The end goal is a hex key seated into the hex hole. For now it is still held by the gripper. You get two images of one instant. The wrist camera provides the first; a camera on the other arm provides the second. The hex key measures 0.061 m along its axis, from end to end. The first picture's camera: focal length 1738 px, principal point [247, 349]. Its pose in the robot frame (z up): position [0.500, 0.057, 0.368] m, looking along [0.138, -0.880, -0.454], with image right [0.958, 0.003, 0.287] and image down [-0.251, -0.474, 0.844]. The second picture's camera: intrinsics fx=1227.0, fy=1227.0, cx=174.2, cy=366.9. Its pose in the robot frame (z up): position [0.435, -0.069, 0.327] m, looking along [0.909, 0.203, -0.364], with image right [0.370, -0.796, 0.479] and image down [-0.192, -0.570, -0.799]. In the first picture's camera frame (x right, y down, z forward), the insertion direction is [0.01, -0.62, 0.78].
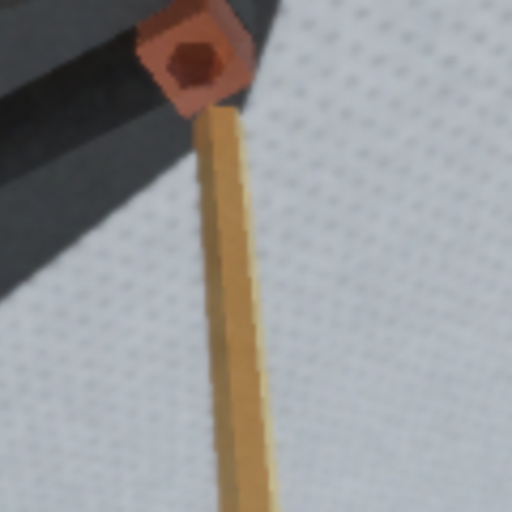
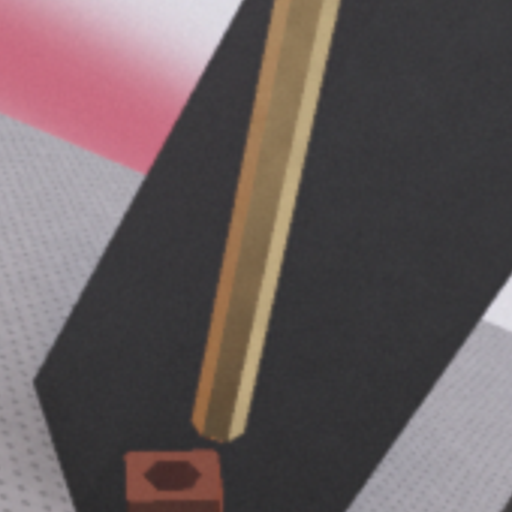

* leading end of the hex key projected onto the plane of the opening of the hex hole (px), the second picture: [215, 472]
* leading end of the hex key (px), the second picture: [216, 429]

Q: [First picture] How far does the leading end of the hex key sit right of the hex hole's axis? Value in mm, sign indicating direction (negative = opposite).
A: 2.2

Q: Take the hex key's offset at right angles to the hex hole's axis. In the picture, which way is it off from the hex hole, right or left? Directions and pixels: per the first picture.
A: right
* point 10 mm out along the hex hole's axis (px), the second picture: [173, 364]
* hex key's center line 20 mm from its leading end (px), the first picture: [233, 300]

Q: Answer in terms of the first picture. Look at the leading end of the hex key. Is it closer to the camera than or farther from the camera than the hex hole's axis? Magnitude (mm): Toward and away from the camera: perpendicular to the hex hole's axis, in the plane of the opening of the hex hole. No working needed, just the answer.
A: 2.6 mm farther

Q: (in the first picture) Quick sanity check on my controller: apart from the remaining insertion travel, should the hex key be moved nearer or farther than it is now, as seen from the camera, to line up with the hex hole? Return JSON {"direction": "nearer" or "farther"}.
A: {"direction": "nearer"}
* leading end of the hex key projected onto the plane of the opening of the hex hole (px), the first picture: [220, 95]
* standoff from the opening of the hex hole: 4.0 mm

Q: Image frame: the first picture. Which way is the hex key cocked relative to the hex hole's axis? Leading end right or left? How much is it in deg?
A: 5 degrees left

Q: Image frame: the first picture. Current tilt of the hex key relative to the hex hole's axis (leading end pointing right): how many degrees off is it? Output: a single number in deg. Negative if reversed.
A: -5

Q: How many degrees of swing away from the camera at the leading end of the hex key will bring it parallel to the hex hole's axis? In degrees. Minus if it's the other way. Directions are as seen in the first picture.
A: 7
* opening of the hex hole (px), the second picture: [173, 475]

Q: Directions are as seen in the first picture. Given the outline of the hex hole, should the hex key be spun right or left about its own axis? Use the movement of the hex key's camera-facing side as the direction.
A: left
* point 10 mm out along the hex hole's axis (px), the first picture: [190, 131]
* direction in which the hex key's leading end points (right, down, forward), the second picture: [-0.16, 0.86, 0.49]
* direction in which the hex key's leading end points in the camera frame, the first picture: [-0.06, -0.72, 0.69]
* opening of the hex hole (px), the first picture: [194, 65]
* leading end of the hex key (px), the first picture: [218, 121]
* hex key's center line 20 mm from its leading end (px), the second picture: [267, 189]

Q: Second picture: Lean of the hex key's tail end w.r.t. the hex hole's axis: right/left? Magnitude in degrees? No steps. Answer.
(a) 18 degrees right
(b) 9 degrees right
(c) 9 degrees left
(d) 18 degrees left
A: b

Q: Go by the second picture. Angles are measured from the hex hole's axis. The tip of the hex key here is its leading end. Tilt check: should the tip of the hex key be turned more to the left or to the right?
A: right
